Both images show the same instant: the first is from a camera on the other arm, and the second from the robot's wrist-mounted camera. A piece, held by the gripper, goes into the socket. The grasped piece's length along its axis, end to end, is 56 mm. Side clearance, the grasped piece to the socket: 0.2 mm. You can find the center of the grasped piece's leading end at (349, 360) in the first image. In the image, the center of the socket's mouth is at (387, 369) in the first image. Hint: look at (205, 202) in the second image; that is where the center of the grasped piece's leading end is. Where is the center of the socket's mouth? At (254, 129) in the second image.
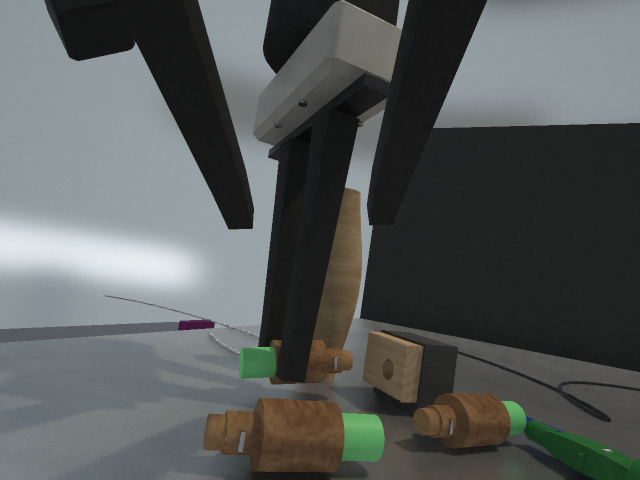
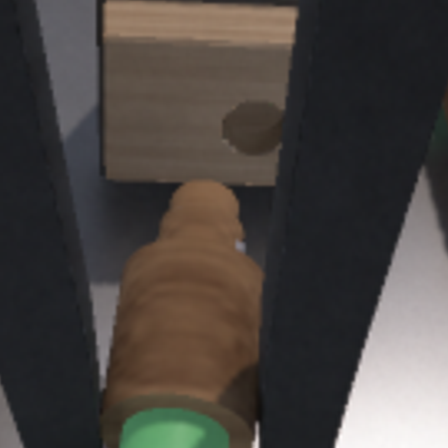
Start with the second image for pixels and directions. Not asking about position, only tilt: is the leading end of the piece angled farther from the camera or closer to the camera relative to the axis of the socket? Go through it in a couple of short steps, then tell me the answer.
If it were straight, the piece would be seen about 43° from end-on
It's seen about 48° from end-on
Its back end leans 48 - 43 = 5° farther from the camera, so its leading end points closer to the camera
Final answer: Closer

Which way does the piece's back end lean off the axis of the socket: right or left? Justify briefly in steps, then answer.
Leading end at (205, 202)
30 mm back along its center line: (184, 370)
If it were straight, that would be at (207, 359)
The difference has a component of 24.2 px left
At about 7.38 px/mm, that's 24.2 / 7.38 = 3.3 mm
Its back end leans asin(3.3 / 30) = 6° that way, so its leading end points right
Final answer: Left

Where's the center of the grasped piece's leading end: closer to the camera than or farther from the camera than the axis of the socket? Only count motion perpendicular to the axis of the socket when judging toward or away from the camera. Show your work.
The second image: leading end at (205, 202), socket at (254, 129)
The first image: leading end at (349, 360), socket at (387, 369)
Let g be the gap along the axis, d the offset away from the second image's camera, and s the offset to the right in the second image
s ≈ -7.9 mm
In the second image it looks 10.0 mm out along the axis: 0.64 g + 0.77 d + 0.02 s = 10.0
In the first image it looks -3.4 mm across the axis (down is positive): 0.99 d + 0.13 s = -3.4
Solving: g = 18.8 mm, d = -2.4 mm
Final answer: Closer
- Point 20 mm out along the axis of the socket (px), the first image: (354, 367)
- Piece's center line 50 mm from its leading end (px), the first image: (253, 362)
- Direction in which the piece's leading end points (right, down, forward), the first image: [0.95, 0.07, 0.31]
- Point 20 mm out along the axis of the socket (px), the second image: (259, 218)
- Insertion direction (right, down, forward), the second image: [-0.01, -0.84, 0.55]
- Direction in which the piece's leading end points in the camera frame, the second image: [0.10, -0.88, 0.47]
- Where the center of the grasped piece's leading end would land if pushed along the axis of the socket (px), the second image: (204, 118)
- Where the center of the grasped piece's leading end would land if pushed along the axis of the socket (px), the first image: (379, 362)
